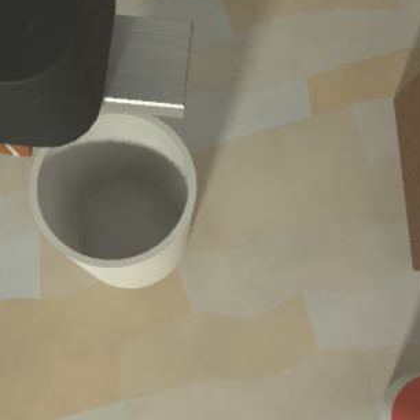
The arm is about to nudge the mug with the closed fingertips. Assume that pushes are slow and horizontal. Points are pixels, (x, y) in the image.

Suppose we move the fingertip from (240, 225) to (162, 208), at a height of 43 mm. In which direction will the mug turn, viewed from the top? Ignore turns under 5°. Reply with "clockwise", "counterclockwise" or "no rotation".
no rotation
